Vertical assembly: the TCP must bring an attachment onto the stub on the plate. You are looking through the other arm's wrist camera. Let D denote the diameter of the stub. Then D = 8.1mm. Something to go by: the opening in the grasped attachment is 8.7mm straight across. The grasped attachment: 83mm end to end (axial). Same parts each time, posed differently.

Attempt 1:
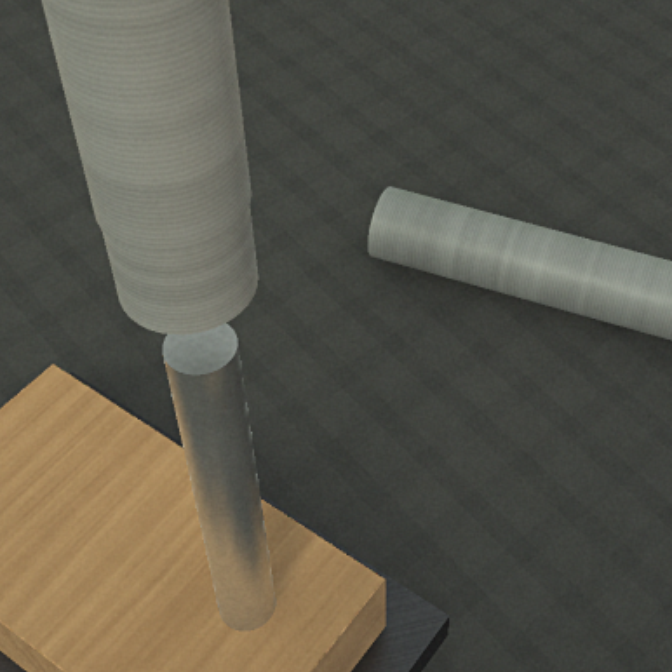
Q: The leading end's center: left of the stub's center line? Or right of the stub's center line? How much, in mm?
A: 0 mm

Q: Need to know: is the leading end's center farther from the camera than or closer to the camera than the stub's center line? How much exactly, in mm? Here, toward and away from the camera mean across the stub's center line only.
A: 0 mm

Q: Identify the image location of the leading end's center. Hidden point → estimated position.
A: (188, 283)

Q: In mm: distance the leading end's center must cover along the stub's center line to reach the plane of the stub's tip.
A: 10 mm

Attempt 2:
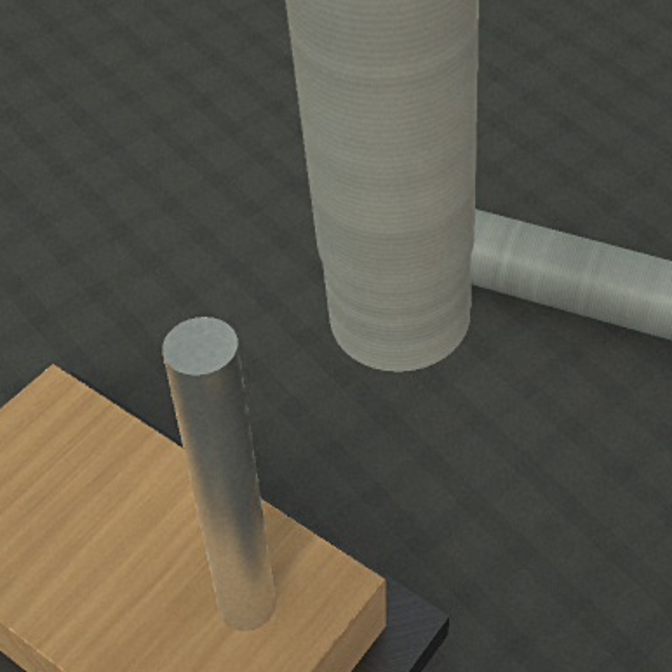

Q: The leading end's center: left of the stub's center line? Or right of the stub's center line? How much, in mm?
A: Right, 21 mm

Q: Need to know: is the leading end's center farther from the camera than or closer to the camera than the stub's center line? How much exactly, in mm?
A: Closer, 7 mm

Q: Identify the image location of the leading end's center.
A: (400, 315)

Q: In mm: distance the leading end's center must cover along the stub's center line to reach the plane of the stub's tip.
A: 10 mm
